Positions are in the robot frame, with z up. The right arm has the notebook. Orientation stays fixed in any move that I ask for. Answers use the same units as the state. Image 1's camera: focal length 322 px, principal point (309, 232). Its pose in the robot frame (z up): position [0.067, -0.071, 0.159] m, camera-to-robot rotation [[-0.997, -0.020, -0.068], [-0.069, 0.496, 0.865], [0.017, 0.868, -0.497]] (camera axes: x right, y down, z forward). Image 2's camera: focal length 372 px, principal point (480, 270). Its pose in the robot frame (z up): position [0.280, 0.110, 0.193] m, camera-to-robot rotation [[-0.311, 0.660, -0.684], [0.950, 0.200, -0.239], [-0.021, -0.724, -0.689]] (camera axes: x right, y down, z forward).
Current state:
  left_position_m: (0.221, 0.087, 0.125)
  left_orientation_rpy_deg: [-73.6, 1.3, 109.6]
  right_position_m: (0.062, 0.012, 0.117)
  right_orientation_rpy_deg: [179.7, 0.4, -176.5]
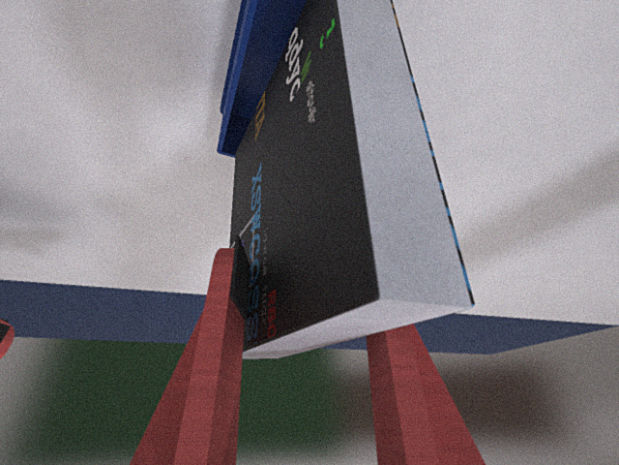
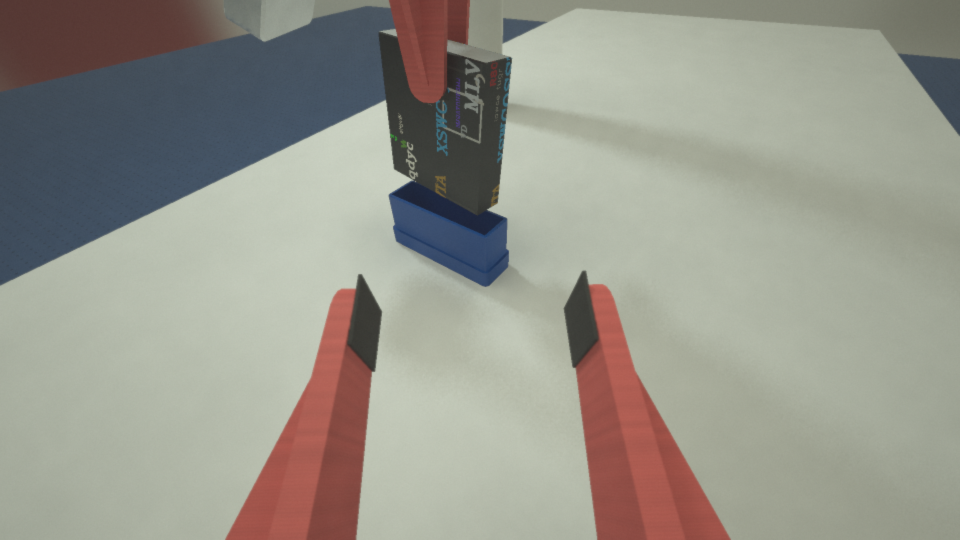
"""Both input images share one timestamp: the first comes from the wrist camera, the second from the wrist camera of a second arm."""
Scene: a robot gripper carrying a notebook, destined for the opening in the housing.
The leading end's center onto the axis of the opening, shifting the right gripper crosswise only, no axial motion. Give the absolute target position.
(0.073, 0.017, 0.117)

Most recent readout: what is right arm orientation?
[179.7, 0.4, -176.5]

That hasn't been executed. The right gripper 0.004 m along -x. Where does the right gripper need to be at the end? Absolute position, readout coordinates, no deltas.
(0.058, 0.012, 0.117)
